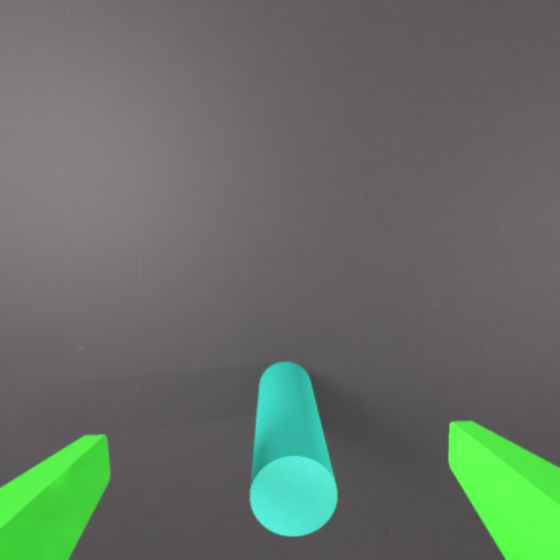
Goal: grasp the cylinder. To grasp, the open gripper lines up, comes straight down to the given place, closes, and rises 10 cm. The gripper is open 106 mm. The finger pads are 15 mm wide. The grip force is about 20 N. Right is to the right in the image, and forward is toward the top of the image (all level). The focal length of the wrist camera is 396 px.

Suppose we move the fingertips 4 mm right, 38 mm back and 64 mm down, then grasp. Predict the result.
It's held firmly, and lifts cleanly.

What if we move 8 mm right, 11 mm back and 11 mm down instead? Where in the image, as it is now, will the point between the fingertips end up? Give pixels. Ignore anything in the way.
(302, 460)

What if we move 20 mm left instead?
(215, 449)

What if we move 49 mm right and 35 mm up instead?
(500, 534)

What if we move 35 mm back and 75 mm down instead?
(277, 431)
